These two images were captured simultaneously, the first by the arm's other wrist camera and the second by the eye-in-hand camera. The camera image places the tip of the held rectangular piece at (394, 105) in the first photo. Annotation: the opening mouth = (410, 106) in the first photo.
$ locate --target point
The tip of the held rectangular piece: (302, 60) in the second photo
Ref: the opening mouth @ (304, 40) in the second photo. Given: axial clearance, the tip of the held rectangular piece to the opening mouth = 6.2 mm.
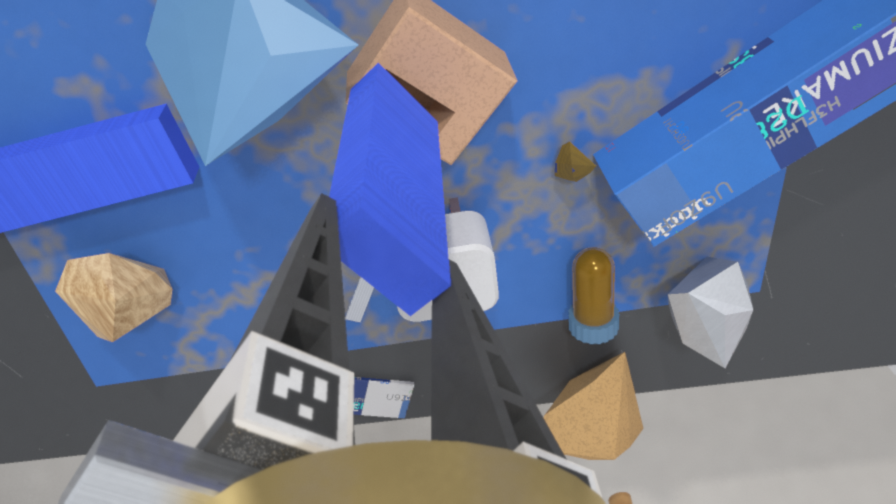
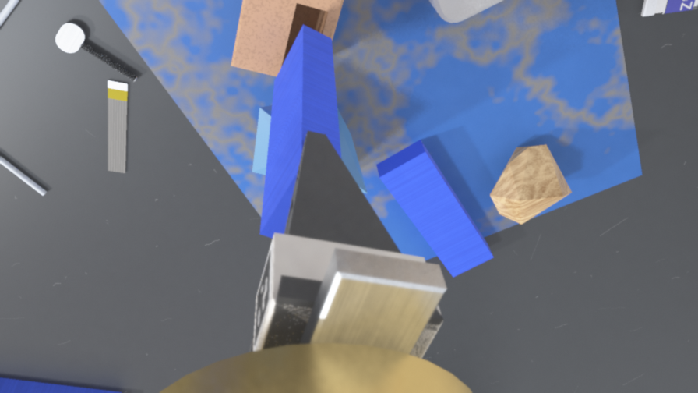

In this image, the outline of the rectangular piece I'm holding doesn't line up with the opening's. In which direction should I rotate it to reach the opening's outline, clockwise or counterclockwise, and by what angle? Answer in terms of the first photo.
Counterclockwise, 12°.
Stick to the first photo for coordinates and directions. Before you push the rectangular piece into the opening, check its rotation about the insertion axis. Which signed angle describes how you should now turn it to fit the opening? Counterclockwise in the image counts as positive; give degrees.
+12°
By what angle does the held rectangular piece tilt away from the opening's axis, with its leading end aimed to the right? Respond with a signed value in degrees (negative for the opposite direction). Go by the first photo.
3
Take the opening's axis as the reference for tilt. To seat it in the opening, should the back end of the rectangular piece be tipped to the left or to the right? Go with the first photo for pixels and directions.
right
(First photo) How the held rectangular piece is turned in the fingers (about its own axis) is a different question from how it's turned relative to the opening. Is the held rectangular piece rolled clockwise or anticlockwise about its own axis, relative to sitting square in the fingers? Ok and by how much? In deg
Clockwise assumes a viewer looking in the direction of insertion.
12 deg clockwise
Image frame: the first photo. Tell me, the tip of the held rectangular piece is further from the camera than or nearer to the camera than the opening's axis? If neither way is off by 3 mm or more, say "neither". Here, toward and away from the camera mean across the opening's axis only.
Nearer
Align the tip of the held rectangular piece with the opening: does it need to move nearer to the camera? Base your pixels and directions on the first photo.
No
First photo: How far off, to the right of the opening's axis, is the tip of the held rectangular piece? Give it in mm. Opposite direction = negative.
-6
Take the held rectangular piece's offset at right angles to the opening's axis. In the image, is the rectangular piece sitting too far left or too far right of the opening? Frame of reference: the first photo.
Left
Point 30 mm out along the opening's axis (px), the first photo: (415, 144)
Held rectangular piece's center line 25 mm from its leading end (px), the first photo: (393, 134)
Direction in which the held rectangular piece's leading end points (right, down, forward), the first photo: [-0.04, -0.55, 0.83]
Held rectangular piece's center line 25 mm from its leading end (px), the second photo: (301, 87)
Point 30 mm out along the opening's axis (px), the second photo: (305, 67)
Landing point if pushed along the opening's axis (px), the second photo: (302, 54)
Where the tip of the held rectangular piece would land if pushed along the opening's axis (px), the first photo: (394, 98)
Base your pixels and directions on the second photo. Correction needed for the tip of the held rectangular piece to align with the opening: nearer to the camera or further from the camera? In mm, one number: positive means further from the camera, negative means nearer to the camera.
-7
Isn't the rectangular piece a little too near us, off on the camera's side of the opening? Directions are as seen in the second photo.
No
